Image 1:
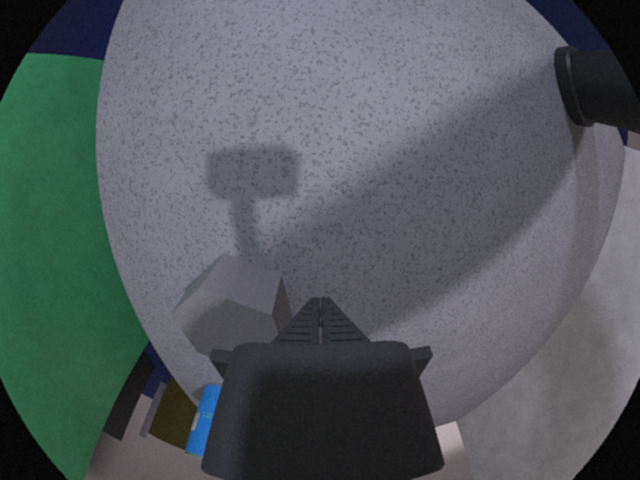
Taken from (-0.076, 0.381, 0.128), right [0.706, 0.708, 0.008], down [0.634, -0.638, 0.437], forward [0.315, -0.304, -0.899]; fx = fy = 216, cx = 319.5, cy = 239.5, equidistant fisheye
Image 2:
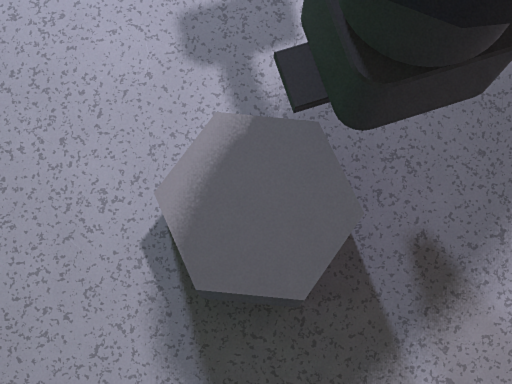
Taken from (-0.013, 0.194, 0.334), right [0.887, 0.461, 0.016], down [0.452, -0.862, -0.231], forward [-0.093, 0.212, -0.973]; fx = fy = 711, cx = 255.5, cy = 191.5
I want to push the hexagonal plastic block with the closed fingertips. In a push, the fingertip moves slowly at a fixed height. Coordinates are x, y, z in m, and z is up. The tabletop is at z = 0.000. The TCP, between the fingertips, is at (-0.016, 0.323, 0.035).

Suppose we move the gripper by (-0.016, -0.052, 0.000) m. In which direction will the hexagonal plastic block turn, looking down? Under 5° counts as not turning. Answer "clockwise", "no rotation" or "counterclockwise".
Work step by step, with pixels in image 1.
The push goes from (320, 300) to (247, 326).
In image 1, it goes mostly left.
The center of mass is at (235, 317). Projected to the push's height, it's at (229, 331).
The push's line passes through the center of mass.
Pushing left, through the center of mass, slides it with almost no turn.
Answer: no rotation
